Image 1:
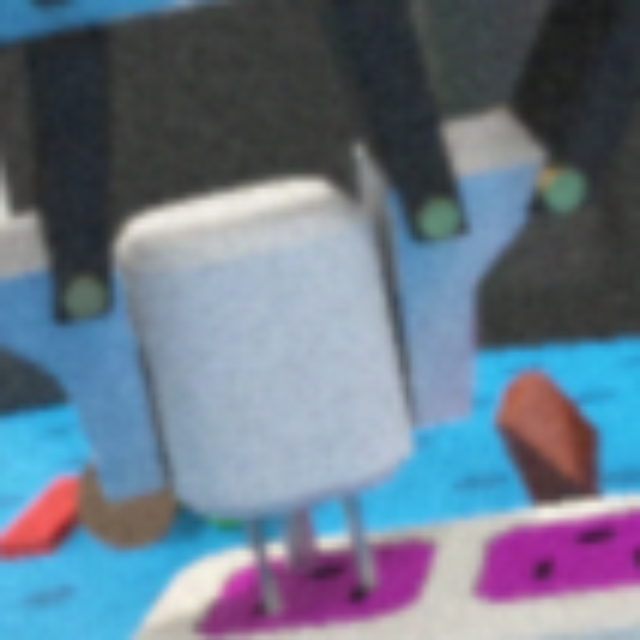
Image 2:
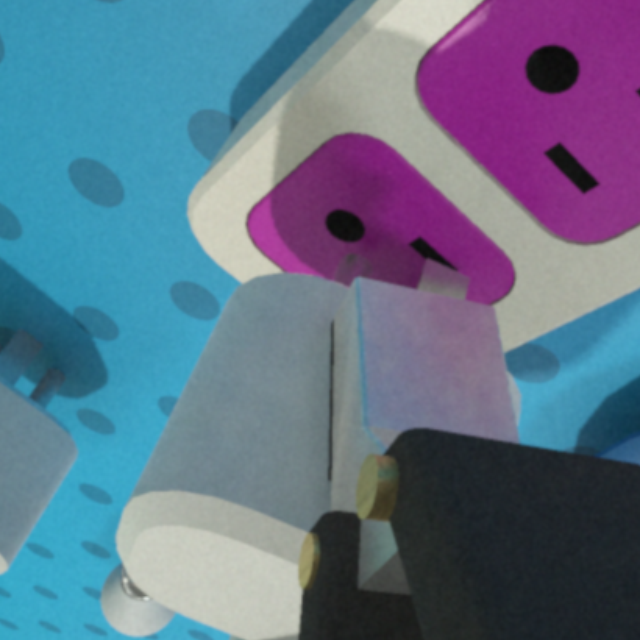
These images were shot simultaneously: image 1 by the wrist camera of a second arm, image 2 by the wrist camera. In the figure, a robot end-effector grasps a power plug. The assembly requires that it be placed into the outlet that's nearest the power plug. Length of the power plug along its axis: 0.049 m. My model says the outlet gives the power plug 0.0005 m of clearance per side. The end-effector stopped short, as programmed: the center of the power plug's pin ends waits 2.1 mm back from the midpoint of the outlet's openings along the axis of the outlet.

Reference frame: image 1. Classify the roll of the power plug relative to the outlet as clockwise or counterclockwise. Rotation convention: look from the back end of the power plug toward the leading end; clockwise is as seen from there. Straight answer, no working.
counterclockwise
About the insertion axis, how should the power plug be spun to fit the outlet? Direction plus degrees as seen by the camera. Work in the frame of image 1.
CW 20°
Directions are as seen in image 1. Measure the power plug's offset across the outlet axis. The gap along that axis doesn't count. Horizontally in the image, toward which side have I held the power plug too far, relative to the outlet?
The left.
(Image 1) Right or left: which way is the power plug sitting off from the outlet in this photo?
left
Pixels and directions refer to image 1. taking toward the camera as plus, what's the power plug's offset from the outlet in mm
+4.2 mm
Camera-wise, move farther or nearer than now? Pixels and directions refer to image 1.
Farther
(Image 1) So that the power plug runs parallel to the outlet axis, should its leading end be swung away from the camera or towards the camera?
towards
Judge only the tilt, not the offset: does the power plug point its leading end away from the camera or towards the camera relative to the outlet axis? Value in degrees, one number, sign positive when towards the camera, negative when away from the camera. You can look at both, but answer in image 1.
-2
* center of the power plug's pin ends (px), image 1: [312, 581]
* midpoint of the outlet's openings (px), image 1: [318, 586]
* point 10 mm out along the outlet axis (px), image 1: [304, 515]
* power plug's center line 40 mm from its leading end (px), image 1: [249, 284]
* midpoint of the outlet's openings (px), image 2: [376, 253]
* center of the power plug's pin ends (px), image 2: [395, 281]
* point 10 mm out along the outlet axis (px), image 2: [354, 303]
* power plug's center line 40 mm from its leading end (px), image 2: [310, 535]
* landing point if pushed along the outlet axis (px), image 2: [399, 271]
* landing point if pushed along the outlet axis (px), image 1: [315, 596]
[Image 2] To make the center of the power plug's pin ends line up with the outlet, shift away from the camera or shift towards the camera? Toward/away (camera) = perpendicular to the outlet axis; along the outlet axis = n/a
towards
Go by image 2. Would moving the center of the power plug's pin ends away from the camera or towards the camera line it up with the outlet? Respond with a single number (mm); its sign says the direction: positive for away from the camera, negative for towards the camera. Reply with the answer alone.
-1.5
